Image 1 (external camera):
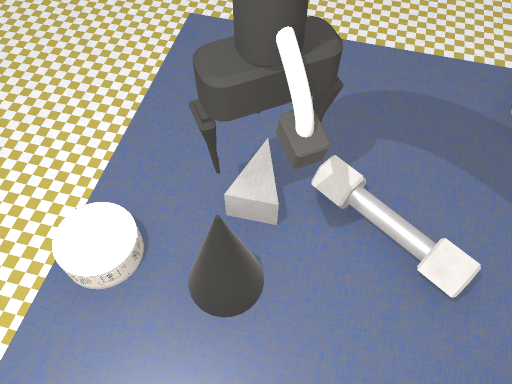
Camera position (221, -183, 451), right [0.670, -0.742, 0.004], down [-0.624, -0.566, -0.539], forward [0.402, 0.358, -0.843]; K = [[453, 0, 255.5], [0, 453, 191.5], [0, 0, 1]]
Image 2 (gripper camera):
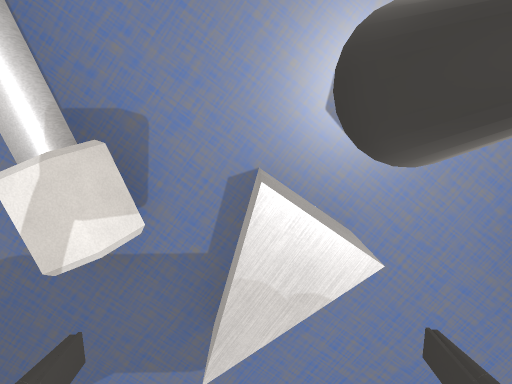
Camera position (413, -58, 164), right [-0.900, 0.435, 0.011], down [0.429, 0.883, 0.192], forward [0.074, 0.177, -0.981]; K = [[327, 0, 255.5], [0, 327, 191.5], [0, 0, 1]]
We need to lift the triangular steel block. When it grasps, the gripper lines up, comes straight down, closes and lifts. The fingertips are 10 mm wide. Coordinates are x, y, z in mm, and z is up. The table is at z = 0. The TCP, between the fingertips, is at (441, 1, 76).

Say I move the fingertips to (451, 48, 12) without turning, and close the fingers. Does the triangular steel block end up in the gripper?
No

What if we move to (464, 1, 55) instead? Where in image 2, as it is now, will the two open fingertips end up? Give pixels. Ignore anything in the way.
(58, 334) and (335, 331)

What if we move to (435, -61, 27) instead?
(77, 144) and (326, 142)
